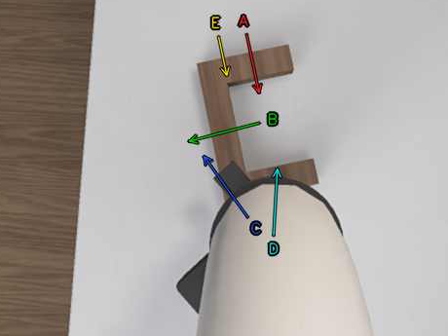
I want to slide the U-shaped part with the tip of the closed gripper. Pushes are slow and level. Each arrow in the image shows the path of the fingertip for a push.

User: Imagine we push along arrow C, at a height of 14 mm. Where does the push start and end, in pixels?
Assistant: From (247, 217) to (204, 156)

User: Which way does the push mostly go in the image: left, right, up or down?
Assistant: up

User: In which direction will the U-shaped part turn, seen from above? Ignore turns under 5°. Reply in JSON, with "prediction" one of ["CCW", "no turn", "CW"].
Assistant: {"prediction": "CW"}
